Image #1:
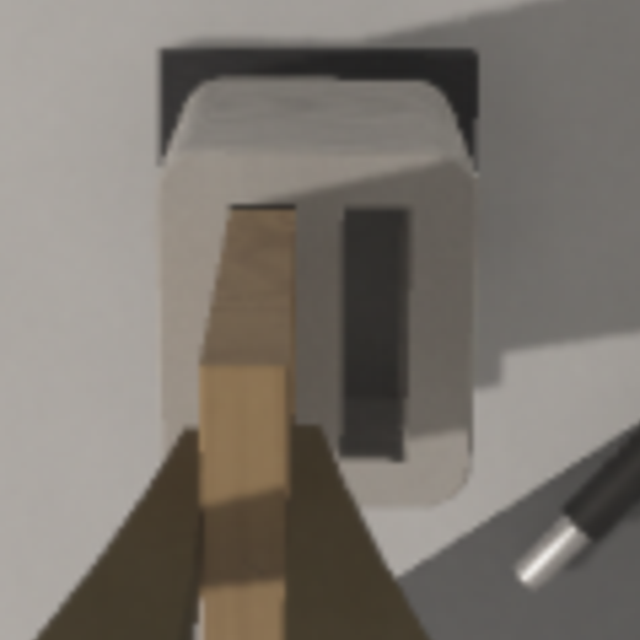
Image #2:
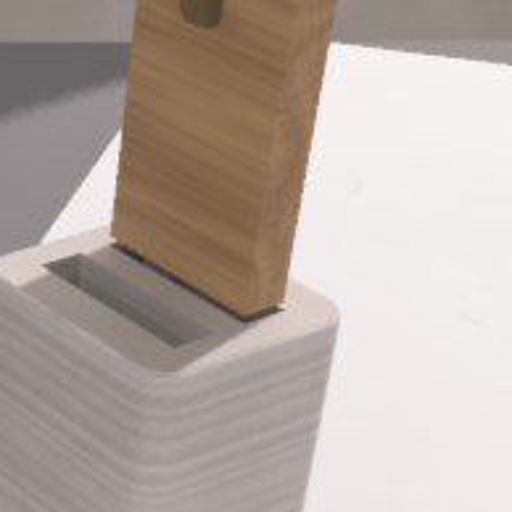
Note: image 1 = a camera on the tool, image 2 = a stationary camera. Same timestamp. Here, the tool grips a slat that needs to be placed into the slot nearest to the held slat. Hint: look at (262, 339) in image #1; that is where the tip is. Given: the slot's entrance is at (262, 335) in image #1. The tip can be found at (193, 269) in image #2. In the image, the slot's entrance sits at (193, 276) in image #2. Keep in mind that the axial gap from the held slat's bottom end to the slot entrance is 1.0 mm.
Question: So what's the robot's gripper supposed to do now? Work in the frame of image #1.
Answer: It's lined up and straight, so slide it straight in.
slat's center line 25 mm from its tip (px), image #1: (256, 407)
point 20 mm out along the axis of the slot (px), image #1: (257, 390)
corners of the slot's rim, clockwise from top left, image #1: (227, 204), (296, 205), (295, 460), (229, 459)
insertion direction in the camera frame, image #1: [0.00, -0.36, 0.93]
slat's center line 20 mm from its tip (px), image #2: (213, 133)
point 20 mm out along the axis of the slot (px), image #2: (212, 140)
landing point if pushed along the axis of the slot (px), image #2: (192, 276)
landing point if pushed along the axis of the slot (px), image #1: (262, 337)
